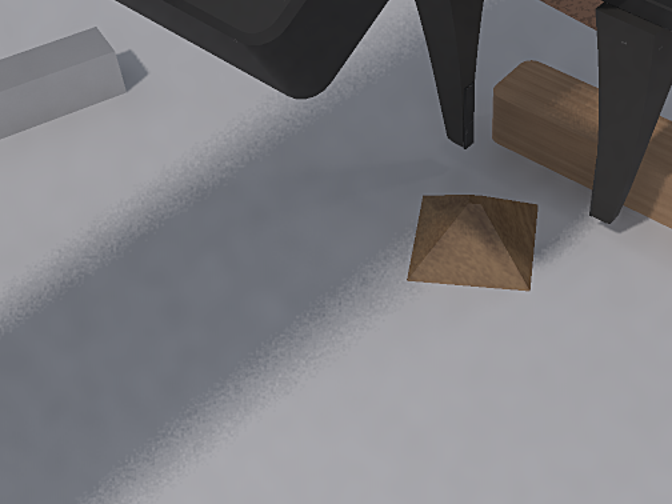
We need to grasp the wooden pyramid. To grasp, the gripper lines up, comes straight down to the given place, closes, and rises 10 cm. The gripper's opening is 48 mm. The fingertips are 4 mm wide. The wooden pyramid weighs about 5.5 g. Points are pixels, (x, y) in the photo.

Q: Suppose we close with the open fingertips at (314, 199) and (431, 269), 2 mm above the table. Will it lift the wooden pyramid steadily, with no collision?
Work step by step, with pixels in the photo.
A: Way in: a finger hits the wooden pyramid at (436, 258).
Answer: No.
